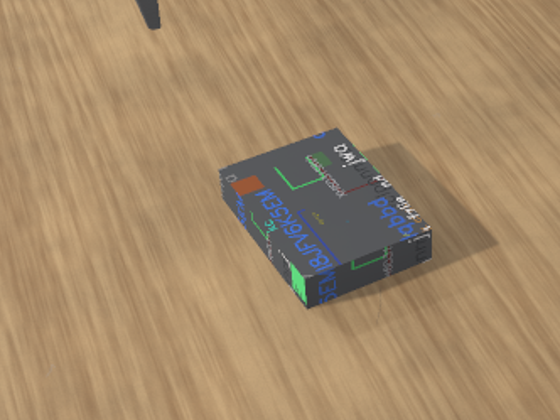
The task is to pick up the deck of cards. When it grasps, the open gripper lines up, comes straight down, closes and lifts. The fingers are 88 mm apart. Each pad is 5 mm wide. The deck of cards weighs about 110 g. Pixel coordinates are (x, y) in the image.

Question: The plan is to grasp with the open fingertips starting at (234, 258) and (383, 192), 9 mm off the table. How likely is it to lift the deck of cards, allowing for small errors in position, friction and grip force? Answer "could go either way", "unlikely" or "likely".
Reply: could go either way
